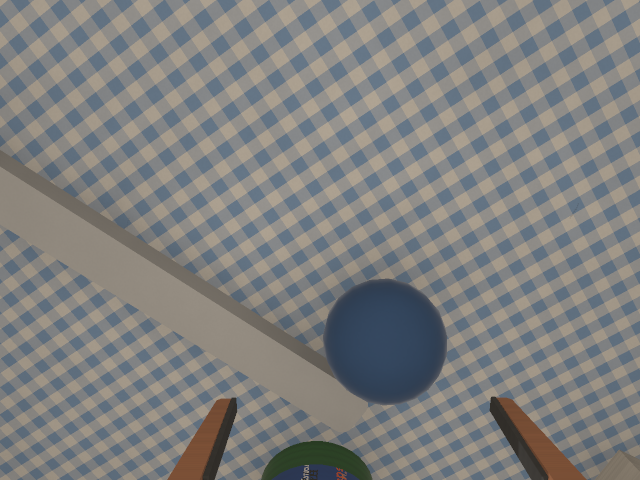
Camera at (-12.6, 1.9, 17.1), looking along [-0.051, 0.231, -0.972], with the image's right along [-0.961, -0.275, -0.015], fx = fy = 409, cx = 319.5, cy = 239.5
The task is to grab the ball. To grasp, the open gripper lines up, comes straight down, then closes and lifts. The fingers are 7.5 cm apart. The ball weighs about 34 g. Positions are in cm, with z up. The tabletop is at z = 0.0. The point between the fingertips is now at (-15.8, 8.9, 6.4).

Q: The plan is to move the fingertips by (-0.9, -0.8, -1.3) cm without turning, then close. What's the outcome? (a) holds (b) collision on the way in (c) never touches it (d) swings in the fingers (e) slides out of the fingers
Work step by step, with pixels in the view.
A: Open fingertips: (276, 365) and (507, 364)
Their height above the table: 5.1 cm
Way in: clear.
Between the pads: nothing. They close 0.3 cm short of it.
Answer: c
